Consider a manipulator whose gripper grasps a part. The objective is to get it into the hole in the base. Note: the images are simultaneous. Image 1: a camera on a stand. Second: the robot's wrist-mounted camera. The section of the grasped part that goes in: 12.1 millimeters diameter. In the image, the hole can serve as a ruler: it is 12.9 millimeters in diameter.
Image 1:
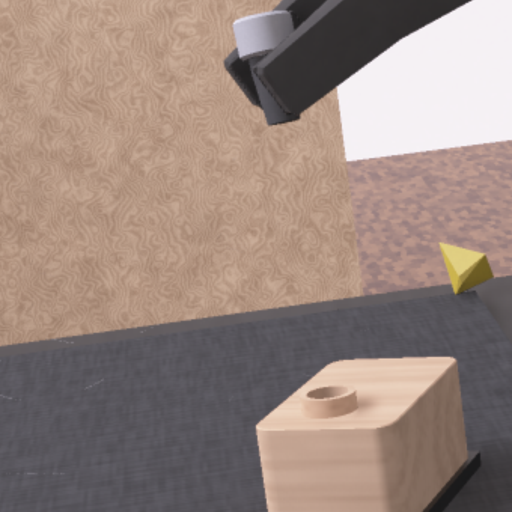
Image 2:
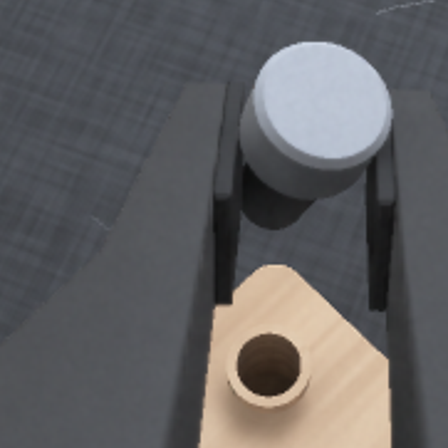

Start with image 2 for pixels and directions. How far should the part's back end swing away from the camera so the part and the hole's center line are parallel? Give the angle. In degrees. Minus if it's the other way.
1
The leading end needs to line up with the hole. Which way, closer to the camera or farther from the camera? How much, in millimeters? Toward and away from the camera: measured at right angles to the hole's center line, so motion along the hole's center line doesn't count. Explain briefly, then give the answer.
Image 2: leading end at (271, 197), hole at (268, 364)
Image 1: leading end at (284, 122), hole at (327, 392)
Let g be the gap along the axis, d the offset away from image 2's camera, and s the offset to the right in image 2
s ≈ 1.4 mm
In image 2 it looks 23.0 mm out along the axis: 0.26 g + 0.96 d - 0.01 s = 23.0
In image 1 it looks 78.8 mm out along the axis: 0.96 g - 0.12 d + 0.24 s = 78.8
Solving: g = 82.0 mm, d = 1.8 mm
Answer: Closer, 1.8 mm
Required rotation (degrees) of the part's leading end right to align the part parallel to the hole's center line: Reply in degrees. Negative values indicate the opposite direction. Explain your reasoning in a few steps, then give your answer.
Leading end at (271, 197)
30 mm back along its center line: (323, 103)
If it were straight, that would be at (268, 99)
The difference has a component of 54.9 px right
At about 8.43 px/mm, that's 54.9 / 8.43 = 6.5 mm
Its back end leans asin(6.5 / 30) = 13° that way, so its leading end points left
Answer: 13
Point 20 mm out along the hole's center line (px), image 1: (318, 327)
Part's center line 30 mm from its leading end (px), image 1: (261, 19)
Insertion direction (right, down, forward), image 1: [0.11, 0.96, 0.27]
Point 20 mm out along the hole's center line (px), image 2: (267, 335)
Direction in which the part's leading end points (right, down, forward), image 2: [-0.23, 0.41, 0.88]
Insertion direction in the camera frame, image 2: [-0.01, 0.42, 0.91]
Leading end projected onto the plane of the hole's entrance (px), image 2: (275, 356)
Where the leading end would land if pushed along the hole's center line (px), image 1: (320, 392)
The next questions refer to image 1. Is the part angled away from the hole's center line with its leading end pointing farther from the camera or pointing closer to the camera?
Closer
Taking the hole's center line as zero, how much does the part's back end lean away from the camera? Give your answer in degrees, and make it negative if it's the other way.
12
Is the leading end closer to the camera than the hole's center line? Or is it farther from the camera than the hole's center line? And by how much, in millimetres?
Farther, 0.6 mm
